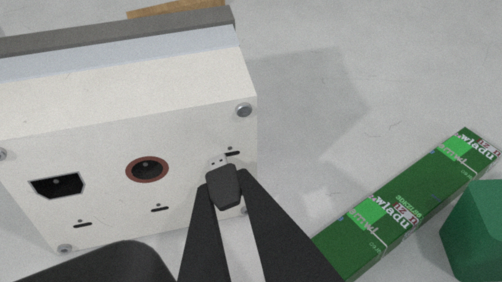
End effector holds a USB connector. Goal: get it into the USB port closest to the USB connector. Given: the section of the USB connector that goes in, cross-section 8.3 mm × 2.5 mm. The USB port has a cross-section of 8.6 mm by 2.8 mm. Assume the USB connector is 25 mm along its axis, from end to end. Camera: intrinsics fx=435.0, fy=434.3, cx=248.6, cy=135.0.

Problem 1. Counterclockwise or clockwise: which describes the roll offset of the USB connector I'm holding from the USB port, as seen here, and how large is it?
Counterclockwise, 17.8°.
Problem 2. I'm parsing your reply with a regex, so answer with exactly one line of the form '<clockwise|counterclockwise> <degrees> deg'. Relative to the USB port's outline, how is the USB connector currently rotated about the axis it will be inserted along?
counterclockwise 17.8 deg
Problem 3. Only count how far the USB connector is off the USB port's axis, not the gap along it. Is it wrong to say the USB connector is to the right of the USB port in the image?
Yes
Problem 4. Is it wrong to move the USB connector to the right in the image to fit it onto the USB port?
No
